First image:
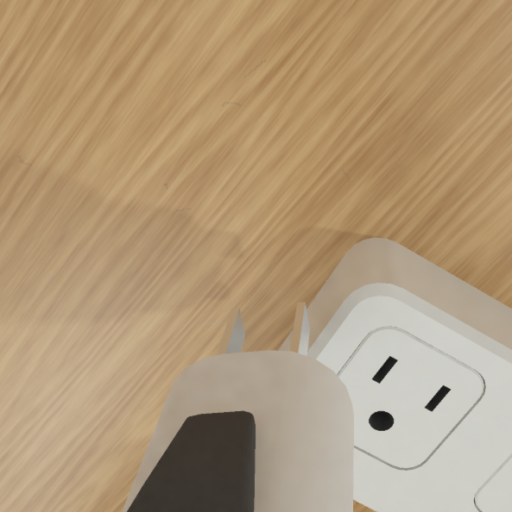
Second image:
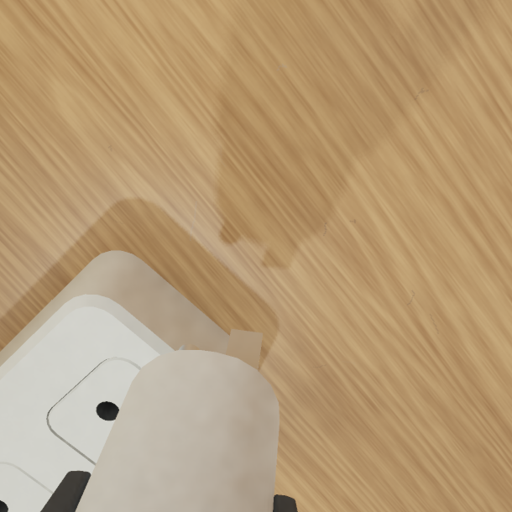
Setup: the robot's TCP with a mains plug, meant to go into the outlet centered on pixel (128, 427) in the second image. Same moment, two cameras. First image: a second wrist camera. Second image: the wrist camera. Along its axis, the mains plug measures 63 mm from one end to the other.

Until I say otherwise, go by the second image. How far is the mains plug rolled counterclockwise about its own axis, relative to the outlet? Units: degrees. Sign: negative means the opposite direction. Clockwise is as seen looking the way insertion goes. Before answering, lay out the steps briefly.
Across its tip, its midline runs from (178, 350) to (258, 362)
Matched to the outlet, that would run from (189, 330) to (247, 382)
So it's rolled about 39° counterclockwise
=> 39
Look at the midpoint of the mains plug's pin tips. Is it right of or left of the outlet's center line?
right
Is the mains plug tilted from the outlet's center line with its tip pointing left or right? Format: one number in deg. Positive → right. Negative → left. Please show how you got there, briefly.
Tip at (218, 356)
30 mm back along its center line: (191, 468)
If it were straight, that would be at (198, 470)
The difference has a component of 7.2 px left
At about 6.35 px/mm, that's 7.2 / 6.35 = 1.1 mm
Its tail end leans asin(1.1 / 30) = 2° that way, so its tip points right
=> 2
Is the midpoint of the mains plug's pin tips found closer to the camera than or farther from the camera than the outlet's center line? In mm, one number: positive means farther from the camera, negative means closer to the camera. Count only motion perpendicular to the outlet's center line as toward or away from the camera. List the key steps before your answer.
The second image: tip at (218, 356), outlet at (128, 427)
The first image: tip at (275, 339), outlet at (397, 401)
Let g be the gap along the axis, d the offset away from the second image's camera, and s the offset to the right in the second image
s ≈ 14.4 mm
In the second image it looks -17.6 mm out along the axis: 0.69 g + 0.73 d - 0.05 s = -17.6
In the first image it looks -22.4 mm across the axis (right is positive): 0.99 d + 0.14 s = -22.4
Solving: g = 1.6 mm, d = -24.7 mm
=> -24.7
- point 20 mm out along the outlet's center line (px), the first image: (404, 478)
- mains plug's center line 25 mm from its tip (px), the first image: (256, 435)
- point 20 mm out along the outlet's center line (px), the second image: (102, 502)
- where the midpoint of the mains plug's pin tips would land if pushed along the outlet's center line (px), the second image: (219, 352)
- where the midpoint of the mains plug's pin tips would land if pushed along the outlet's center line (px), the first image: (276, 335)
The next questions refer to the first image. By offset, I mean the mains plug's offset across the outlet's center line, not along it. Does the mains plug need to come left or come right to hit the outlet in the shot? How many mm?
Right, 24.6 mm
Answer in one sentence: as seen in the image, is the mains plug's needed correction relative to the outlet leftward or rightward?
Its needed correction is rightward.
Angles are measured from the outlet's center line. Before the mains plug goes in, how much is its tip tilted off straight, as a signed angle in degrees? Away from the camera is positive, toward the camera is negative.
-2°
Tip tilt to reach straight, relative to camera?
2° away from the camera.
